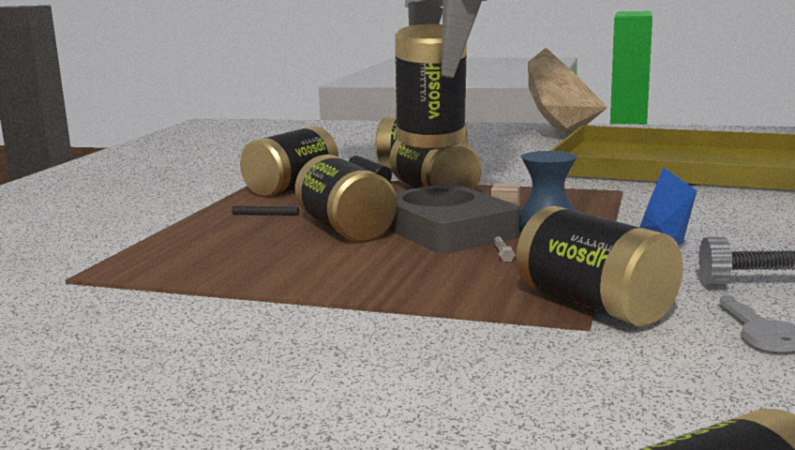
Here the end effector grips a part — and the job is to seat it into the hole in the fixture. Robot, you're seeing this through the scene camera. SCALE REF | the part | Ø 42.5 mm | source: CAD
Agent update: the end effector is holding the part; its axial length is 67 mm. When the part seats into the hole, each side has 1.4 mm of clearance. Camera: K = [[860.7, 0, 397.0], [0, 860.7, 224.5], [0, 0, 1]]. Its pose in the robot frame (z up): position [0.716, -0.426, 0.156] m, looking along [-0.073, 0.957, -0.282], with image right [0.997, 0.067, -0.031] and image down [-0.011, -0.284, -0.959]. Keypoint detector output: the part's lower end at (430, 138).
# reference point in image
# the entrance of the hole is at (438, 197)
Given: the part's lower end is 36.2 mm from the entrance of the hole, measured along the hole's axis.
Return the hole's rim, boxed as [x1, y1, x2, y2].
[402, 188, 474, 206]

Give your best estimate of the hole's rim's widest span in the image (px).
72 px

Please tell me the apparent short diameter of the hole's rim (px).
18 px

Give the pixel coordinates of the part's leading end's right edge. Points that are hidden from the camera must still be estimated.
(461, 138)

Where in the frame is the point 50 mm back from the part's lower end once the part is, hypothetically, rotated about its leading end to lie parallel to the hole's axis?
(428, 57)

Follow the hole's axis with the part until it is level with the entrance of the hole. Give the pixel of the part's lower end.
(431, 195)

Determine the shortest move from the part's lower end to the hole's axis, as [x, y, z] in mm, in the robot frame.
[4.4, -5.4, 0.0]

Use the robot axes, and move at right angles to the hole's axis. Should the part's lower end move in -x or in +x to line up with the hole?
+x

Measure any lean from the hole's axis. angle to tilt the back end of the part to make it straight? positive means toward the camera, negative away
-9°

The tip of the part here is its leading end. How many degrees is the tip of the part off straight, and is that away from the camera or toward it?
9°, away from the camera

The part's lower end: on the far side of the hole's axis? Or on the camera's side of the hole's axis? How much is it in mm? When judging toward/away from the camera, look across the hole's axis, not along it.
Can't tell exactly from this view: probably between 1.0 mm to the camera's side and 10.0 mm to the far side. A closer look or another angle would help.

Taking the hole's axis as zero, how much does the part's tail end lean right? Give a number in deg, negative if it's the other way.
+1

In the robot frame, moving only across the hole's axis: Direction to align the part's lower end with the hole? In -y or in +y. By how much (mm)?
Hard to tell from this view: somewhere between 11.0 mm -y and 0.0 mm. I'd look again from closer, or from another side.
